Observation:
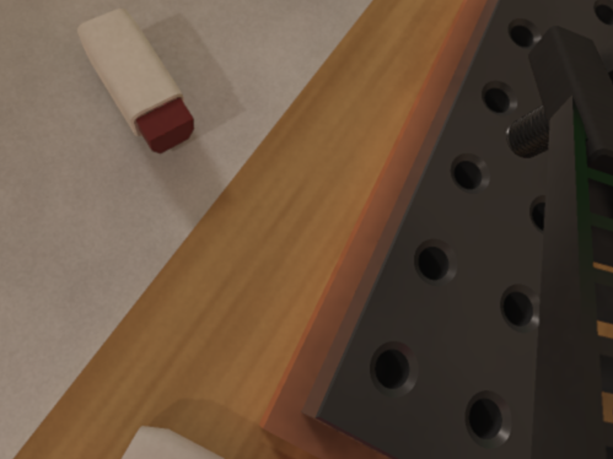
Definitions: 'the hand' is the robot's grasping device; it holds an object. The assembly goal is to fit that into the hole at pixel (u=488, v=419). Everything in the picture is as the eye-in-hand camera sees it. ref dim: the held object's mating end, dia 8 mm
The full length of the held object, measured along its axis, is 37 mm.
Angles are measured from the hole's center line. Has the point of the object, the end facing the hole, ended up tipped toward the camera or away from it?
Toward the camera
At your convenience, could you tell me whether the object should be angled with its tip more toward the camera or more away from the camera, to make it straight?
Away
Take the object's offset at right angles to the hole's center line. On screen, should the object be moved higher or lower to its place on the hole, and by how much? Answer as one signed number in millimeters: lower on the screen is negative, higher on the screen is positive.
-51 mm
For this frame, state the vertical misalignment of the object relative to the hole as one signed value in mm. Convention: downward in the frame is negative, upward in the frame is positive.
+51 mm
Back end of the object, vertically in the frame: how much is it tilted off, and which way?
4°, down
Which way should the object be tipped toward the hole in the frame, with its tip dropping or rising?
dropping
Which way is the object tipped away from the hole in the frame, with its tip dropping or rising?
rising
